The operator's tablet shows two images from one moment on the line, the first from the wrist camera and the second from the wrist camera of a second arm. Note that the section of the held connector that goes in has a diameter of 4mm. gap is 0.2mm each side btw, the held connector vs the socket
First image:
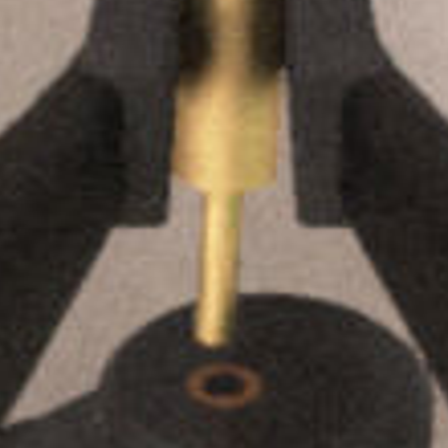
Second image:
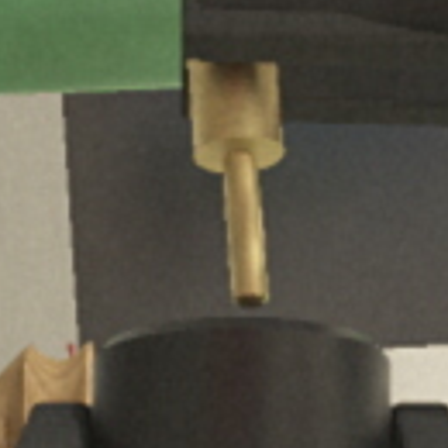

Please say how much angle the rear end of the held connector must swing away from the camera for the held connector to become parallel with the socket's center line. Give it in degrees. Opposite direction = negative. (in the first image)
-4

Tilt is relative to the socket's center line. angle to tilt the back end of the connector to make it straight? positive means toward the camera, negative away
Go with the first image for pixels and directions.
+4°

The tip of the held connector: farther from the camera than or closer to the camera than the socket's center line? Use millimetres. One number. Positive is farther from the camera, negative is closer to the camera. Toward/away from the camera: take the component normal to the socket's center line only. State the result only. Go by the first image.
1.7

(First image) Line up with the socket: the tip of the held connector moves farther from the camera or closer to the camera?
closer

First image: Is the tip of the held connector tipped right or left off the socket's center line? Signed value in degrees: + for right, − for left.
-3

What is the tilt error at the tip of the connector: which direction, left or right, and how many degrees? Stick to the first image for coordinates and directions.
Left, 3°

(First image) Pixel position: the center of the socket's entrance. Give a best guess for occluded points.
(224, 385)

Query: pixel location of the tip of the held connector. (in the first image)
(214, 340)

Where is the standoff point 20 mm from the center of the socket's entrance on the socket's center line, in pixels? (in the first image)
(225, 204)

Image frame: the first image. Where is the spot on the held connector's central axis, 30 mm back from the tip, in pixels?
(231, 54)

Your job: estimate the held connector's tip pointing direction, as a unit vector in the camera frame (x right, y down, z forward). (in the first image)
[-0.06, 0.97, 0.24]

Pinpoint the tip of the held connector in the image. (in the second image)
(250, 304)

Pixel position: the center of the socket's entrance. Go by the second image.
(265, 342)

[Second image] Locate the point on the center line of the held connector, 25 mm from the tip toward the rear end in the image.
(235, 98)

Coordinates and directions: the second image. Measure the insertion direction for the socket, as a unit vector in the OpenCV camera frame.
[0.00, 0.98, -0.19]

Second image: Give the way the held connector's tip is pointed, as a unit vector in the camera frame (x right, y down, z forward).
[0.07, 0.97, -0.23]

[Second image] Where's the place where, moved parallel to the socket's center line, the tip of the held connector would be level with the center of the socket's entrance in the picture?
(250, 340)

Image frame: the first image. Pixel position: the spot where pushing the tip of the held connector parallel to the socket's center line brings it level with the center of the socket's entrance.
(214, 375)

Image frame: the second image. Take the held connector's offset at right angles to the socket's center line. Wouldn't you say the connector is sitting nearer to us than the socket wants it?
Yes

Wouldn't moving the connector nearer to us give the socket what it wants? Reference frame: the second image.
No
